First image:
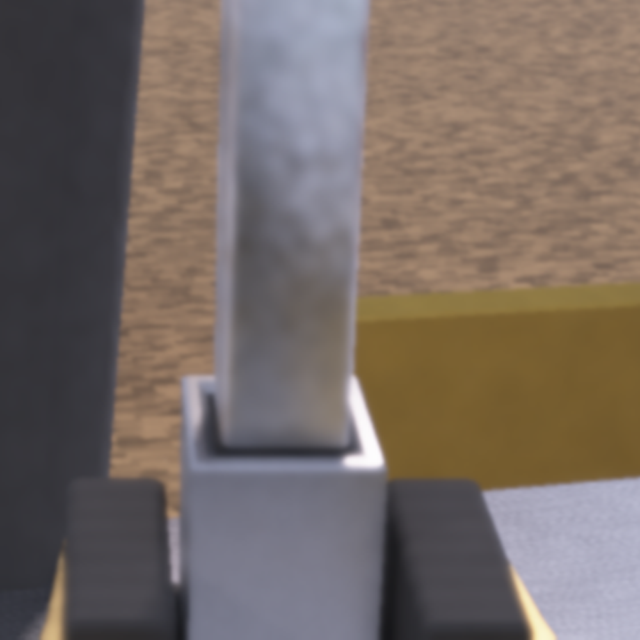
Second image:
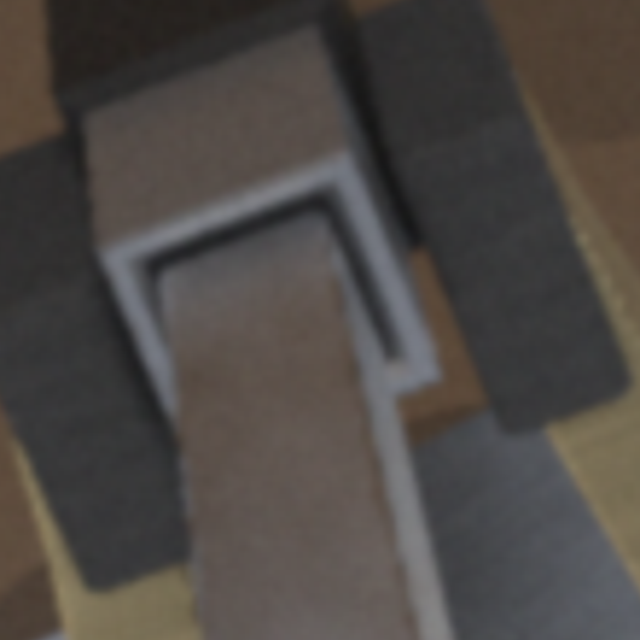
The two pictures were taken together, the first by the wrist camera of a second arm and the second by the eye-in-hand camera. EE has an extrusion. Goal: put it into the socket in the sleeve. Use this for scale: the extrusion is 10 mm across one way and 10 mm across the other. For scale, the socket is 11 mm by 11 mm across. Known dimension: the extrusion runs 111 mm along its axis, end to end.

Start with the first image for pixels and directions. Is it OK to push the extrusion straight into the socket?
Yes. It's lined up and straight, so push it straight in.
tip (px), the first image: (279, 415)
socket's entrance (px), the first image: (279, 417)
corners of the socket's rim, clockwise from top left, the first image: (206, 385), (337, 385), (357, 453), (215, 452)
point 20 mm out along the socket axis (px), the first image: (286, 187)
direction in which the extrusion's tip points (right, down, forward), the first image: [0.01, 0.96, 0.28]
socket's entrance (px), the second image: (270, 316)
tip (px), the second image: (271, 318)
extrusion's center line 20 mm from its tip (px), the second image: (299, 471)
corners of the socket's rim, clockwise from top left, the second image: (143, 267), (327, 195), (397, 365), (215, 435)
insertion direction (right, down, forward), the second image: [0.00, -0.31, 0.95]
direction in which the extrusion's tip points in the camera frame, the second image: [0.01, -0.30, 0.95]
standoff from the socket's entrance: 0 mm
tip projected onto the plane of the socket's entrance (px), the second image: (271, 316)
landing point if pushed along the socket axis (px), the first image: (279, 417)
